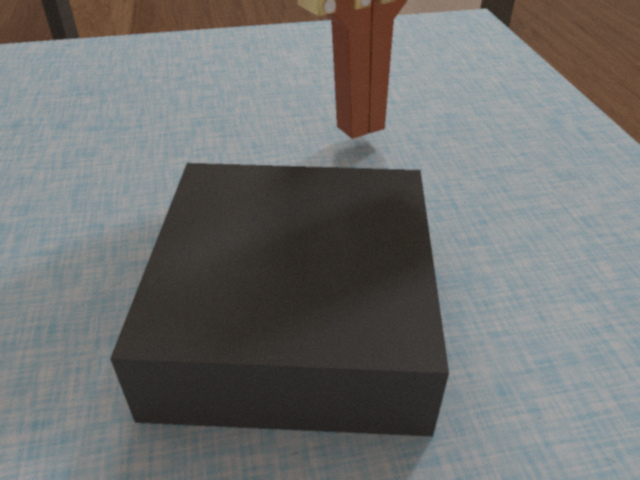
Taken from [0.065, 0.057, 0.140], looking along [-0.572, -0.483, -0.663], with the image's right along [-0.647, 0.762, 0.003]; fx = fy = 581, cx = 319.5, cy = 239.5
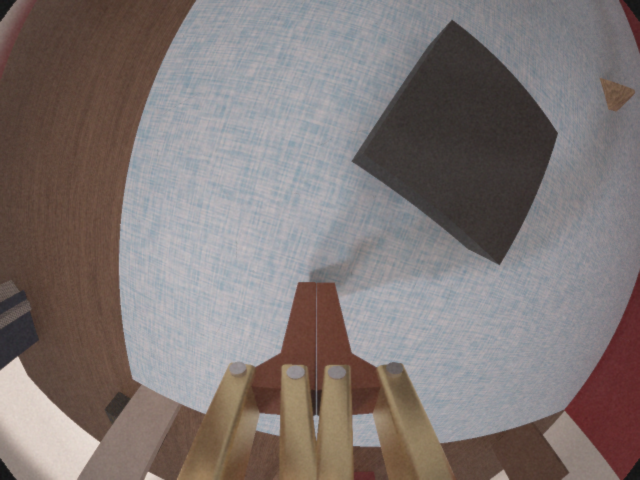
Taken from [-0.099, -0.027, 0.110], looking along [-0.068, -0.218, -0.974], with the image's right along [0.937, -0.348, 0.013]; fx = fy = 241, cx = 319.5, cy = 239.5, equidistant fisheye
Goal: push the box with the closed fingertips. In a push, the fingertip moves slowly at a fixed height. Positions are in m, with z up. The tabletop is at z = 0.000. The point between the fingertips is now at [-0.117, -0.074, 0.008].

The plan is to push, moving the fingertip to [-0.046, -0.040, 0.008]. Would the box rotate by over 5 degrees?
No

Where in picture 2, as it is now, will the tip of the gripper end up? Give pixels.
[434, 175]
